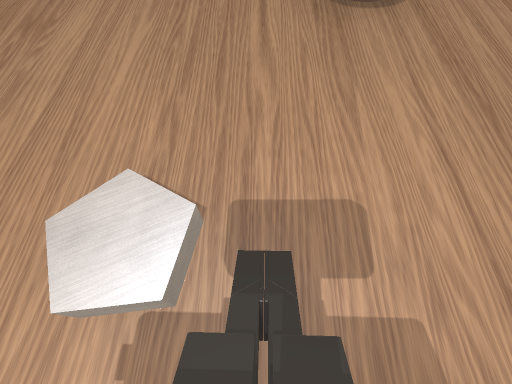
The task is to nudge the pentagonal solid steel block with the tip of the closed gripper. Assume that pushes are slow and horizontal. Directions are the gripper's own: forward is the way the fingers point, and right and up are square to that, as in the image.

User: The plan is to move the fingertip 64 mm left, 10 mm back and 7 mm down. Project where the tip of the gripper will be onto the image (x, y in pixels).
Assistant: (126, 291)

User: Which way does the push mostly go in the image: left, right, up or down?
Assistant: left

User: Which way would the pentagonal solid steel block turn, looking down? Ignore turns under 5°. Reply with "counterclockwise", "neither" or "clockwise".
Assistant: clockwise

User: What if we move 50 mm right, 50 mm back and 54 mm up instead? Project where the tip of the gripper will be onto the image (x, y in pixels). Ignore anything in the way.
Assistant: (491, 229)

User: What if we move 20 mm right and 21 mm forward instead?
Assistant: (301, 242)

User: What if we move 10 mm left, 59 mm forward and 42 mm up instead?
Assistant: (250, 149)

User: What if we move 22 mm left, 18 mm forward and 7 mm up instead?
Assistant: (224, 234)
